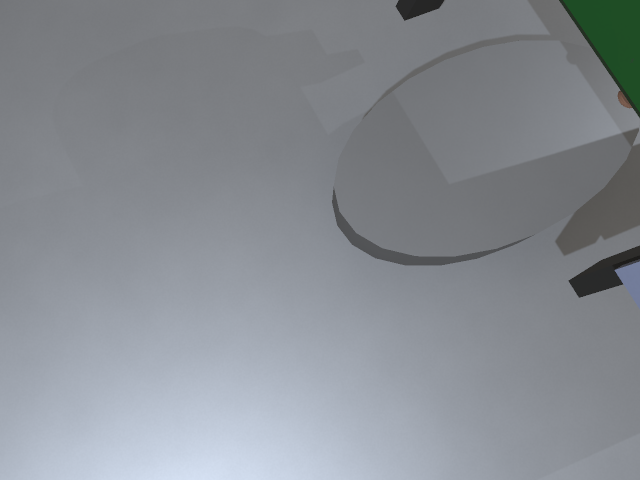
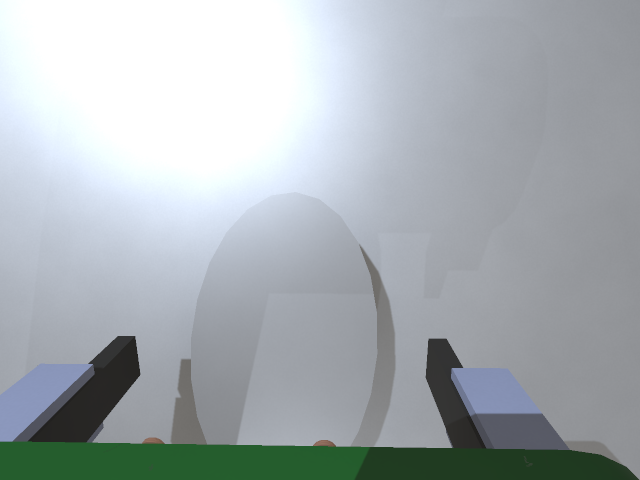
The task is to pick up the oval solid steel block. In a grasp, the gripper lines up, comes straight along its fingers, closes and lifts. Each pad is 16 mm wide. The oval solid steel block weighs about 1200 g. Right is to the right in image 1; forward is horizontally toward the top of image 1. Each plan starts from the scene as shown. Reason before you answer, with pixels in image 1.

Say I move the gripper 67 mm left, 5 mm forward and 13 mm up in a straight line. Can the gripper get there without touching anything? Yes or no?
Path of the gripper's tip: (497, 139) to (308, 110)
Height above the table: 28 mm to 41 mm
Nothing is in the way.
Answer: Yes

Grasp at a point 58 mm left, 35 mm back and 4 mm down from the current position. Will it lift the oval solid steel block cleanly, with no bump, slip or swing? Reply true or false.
Open fingertips: (262, 112) and (412, 377)
Their height above the table: 24 mm
Way in: clear.
The fingers overlap it by 3 mm from their tips.
They only catch its edge, so the first finger pushes it aside.
Answer: false
